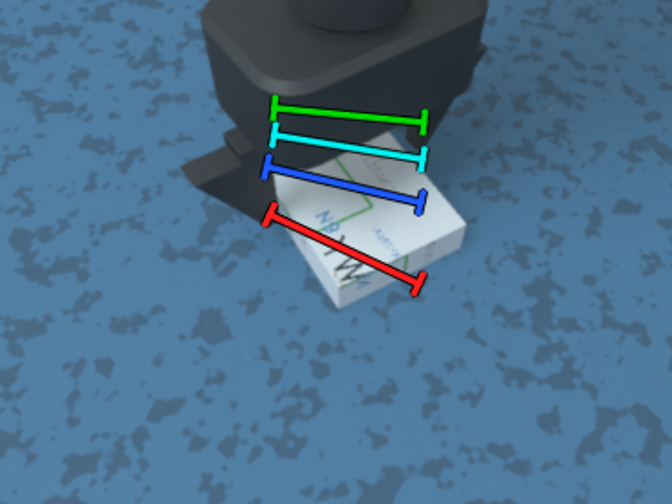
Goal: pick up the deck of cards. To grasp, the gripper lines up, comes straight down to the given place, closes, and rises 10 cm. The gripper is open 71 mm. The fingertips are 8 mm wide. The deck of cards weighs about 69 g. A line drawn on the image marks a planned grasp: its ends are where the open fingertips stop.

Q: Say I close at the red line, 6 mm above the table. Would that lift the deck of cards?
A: No.
